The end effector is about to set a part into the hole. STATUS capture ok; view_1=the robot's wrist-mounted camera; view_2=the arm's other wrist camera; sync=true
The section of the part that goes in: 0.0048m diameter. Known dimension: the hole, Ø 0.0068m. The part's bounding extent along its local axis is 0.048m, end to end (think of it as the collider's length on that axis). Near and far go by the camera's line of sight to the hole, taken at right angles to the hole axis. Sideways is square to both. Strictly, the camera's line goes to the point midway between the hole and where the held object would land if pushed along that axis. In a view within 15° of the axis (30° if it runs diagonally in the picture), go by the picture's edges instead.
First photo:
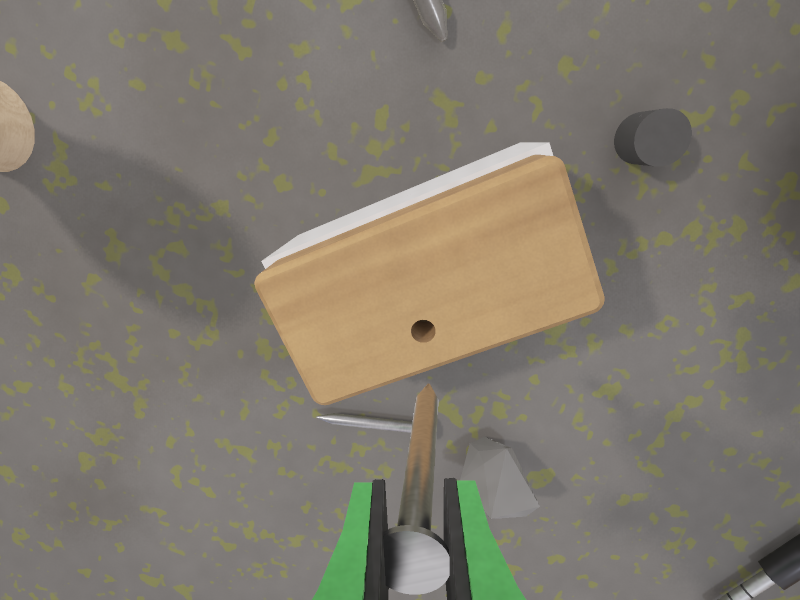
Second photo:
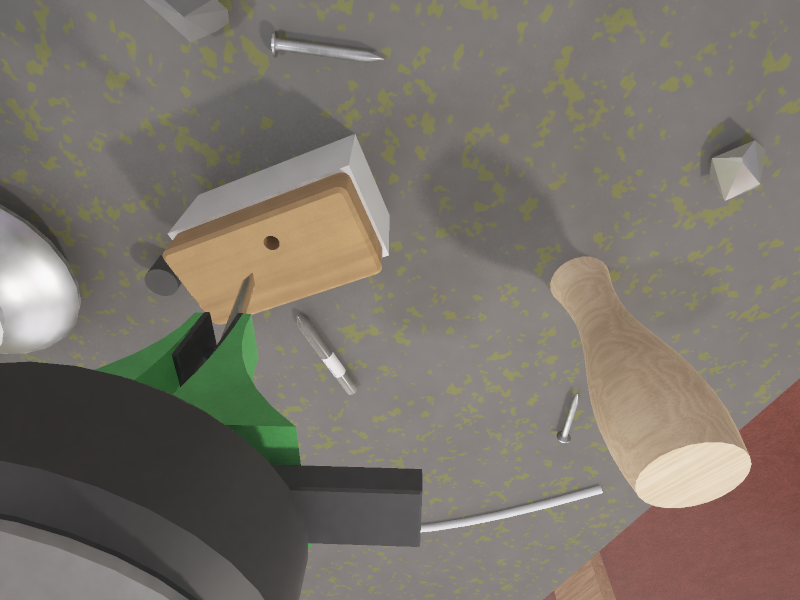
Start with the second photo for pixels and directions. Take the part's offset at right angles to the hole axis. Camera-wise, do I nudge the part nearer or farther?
farther

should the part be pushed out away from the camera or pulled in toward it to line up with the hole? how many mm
pushed out away from the camera, 1 mm

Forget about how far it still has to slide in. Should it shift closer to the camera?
No

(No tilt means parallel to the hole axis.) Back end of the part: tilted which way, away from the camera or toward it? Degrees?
Toward the camera, 2°

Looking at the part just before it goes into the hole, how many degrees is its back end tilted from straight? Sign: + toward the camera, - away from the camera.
+2°

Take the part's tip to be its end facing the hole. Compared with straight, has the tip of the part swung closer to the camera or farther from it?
farther

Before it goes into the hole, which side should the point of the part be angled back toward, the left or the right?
It should be angled back toward the right.

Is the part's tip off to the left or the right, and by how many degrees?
The left, 2°

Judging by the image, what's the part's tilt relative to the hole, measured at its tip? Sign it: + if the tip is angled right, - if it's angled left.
-2°

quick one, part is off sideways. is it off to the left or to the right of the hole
to the left
